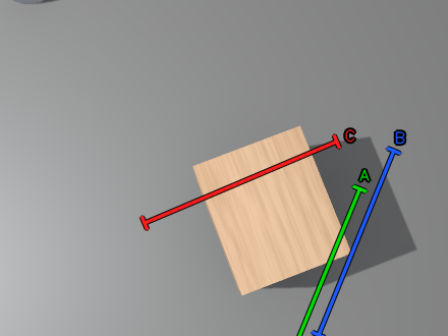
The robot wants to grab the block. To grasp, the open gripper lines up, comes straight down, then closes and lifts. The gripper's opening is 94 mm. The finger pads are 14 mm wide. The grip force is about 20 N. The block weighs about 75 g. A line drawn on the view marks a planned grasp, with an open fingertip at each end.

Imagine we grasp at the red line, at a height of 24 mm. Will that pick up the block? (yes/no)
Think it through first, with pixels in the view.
Open fingertips: [144, 223] and [336, 141]
Way in: clear.
The fingers overlap it by 23 mm from their tips.
Width at the pads: 46 mm
Once gripped, the pads press on it head-on.
Weight: about 75 g
Center of mass: [266, 214], 18 mm horizontally from the middle of where it's gripped
The pads can hold that.
Answer: yes
